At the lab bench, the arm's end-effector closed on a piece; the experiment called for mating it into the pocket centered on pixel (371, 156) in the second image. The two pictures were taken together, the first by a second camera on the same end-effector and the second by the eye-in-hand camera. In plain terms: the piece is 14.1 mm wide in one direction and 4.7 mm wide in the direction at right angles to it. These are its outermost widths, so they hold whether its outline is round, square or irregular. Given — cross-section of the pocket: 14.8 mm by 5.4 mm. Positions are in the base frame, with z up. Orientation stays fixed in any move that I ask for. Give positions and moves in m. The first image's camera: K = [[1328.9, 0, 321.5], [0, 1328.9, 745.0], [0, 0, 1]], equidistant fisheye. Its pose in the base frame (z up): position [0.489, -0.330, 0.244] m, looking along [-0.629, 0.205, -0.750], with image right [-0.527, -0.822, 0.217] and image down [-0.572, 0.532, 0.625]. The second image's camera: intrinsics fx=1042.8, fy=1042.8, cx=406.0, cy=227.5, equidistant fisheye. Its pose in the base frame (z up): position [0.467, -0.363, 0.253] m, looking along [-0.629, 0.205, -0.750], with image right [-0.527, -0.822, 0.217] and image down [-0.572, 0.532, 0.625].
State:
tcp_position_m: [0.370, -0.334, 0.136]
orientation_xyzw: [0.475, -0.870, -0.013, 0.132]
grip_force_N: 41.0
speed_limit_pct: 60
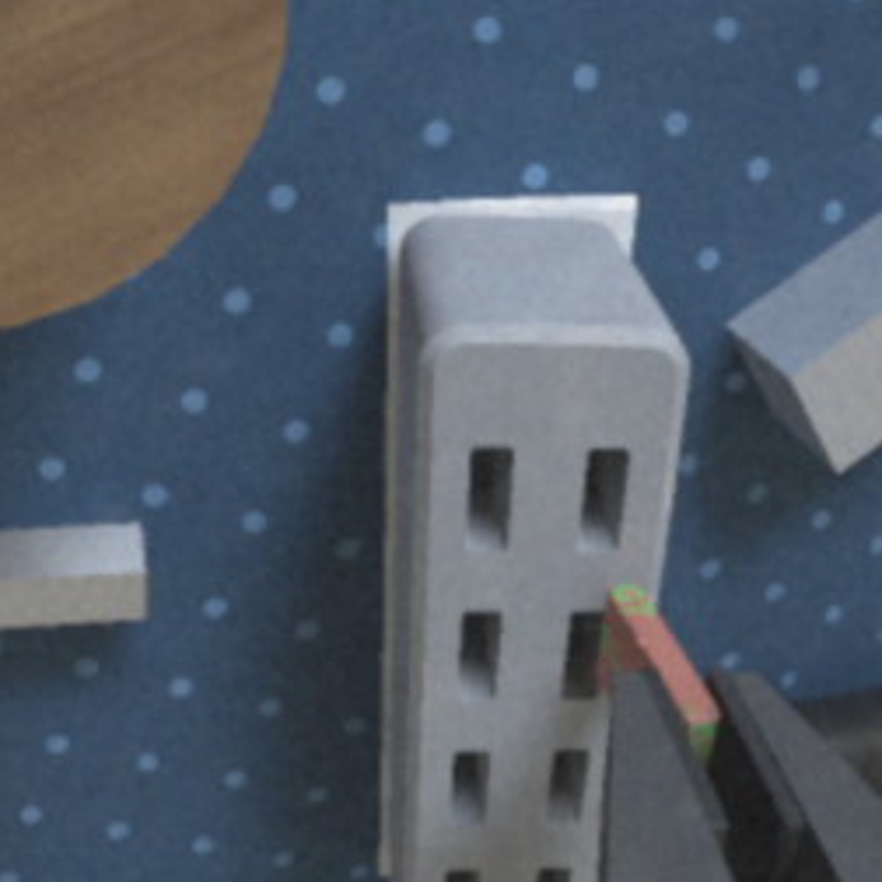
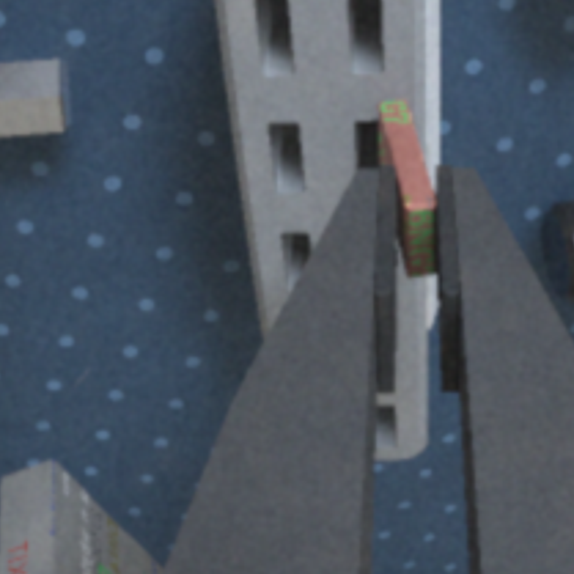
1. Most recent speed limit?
60%

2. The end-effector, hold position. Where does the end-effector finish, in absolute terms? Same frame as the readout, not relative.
[0.370, -0.334, 0.136]
